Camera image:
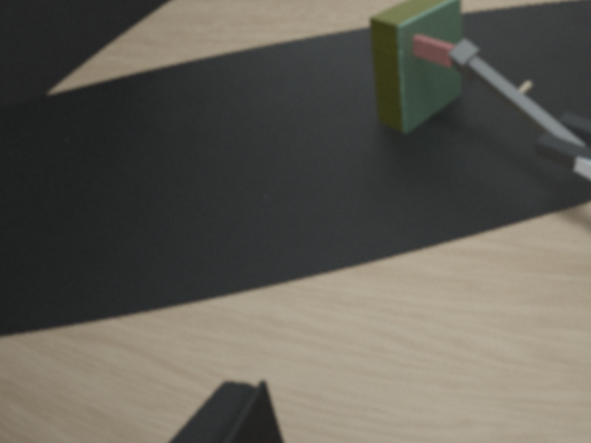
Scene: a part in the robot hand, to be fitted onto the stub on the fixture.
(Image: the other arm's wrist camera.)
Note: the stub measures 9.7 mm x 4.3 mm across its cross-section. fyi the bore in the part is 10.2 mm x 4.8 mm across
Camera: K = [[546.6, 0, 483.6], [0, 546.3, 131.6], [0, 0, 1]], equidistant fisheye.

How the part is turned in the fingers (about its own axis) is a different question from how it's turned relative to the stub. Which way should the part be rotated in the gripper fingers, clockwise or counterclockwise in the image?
Clockwise
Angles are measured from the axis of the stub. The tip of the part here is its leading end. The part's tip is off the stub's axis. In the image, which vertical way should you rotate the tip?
Down
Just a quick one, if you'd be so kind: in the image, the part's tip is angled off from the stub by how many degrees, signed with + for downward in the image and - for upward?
-18°
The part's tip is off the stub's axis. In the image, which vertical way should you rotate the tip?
Down
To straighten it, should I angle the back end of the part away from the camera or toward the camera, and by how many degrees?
Away from the camera, 4 degrees
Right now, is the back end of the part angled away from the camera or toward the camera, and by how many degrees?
Toward the camera, 4 degrees
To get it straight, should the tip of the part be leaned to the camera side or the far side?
Lean it 4° to the camera side.
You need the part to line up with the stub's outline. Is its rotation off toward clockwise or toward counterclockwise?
It's off toward counterclockwise.
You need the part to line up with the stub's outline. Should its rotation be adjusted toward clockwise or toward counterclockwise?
It should be adjusted toward clockwise.
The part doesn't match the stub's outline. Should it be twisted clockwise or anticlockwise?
clockwise
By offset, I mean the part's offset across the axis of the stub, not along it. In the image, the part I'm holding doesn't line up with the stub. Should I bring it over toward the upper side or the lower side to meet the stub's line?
lower
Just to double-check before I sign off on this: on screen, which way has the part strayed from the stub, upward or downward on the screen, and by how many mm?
Upward, 2 mm
